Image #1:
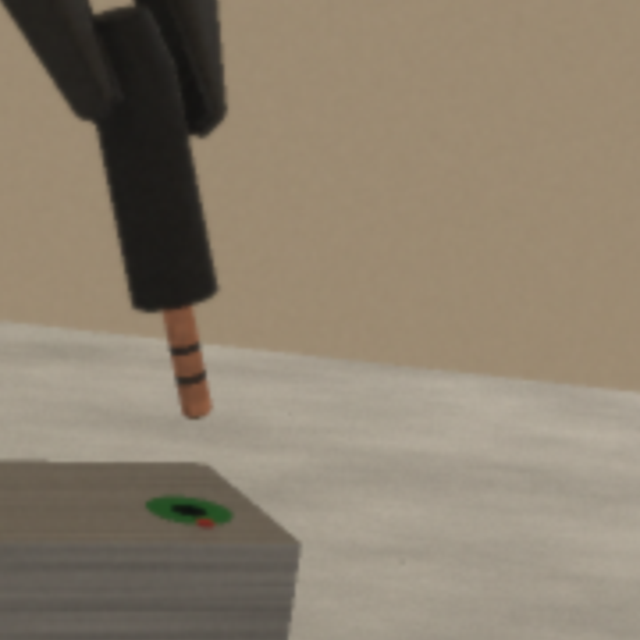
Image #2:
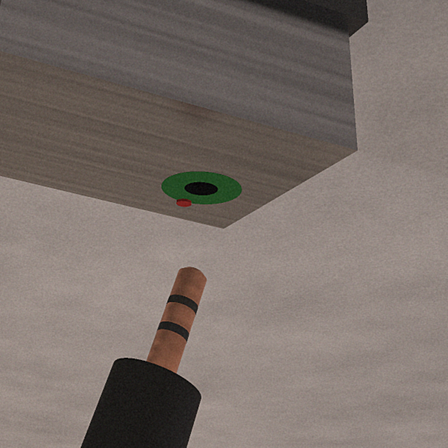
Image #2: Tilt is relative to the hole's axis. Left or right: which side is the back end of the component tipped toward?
Left
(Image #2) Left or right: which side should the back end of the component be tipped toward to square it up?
Right
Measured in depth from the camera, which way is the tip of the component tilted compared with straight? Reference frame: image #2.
Away from the camera
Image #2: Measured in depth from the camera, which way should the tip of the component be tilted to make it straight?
Toward the camera
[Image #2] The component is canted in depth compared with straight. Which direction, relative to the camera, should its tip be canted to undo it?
Toward the camera
